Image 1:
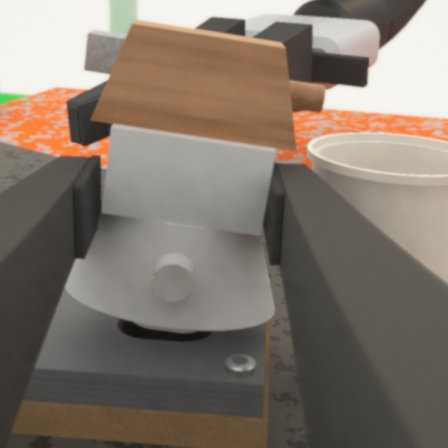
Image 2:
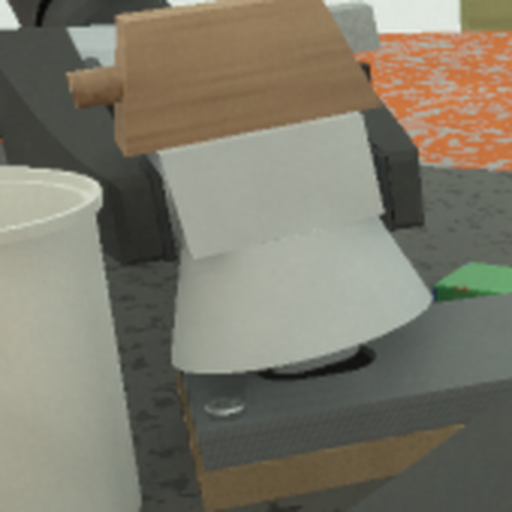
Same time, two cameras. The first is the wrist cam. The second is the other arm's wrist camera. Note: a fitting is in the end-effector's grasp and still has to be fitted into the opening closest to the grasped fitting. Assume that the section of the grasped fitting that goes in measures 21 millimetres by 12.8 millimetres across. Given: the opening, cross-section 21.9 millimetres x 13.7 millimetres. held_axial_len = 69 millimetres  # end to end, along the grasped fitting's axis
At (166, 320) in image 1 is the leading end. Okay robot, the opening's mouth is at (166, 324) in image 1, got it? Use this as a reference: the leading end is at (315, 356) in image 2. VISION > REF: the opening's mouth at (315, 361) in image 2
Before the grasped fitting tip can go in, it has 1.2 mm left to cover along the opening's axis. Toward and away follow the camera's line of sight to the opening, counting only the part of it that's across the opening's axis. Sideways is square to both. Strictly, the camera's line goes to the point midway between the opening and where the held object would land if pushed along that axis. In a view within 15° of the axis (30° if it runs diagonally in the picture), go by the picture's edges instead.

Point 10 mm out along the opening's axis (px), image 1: (167, 287)
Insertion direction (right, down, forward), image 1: [-0.04, 0.95, 0.30]
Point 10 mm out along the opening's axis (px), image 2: (309, 316)
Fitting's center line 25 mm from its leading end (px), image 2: (283, 241)
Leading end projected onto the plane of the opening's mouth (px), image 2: (315, 362)
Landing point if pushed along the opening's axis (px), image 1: (166, 324)
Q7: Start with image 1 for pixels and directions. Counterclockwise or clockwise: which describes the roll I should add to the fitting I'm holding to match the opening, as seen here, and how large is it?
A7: Clockwise, 5°.
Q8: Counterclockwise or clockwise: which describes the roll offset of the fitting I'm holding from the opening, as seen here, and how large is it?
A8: Counterclockwise, 5°.
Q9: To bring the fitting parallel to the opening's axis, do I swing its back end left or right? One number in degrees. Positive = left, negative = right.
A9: 7
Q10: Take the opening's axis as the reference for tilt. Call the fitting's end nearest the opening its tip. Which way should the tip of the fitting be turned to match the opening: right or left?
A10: Right
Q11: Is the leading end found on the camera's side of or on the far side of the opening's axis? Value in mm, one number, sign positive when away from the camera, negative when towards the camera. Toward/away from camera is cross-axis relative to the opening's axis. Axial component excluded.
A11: 0.2
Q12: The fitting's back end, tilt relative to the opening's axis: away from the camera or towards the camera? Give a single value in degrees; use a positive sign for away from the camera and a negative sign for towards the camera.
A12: -1
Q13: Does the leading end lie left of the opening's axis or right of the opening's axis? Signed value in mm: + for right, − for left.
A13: 0.0
